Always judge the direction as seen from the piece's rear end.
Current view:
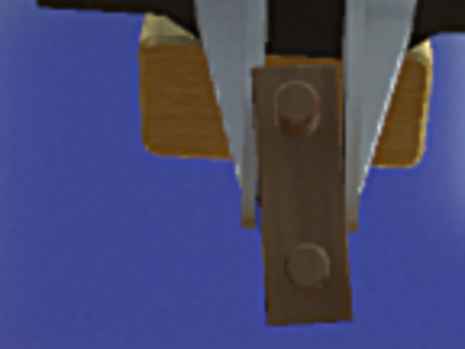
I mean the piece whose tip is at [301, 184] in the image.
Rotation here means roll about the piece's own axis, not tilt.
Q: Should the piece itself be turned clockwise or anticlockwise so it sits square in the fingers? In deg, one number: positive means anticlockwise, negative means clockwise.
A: 5
